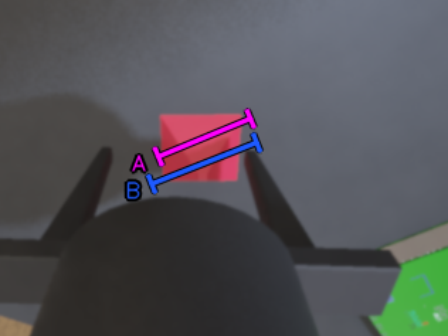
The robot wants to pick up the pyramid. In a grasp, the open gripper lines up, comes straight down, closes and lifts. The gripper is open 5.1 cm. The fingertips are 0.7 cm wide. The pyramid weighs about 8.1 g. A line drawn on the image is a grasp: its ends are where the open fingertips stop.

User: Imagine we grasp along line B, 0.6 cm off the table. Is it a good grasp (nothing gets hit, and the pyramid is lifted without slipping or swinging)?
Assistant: No.
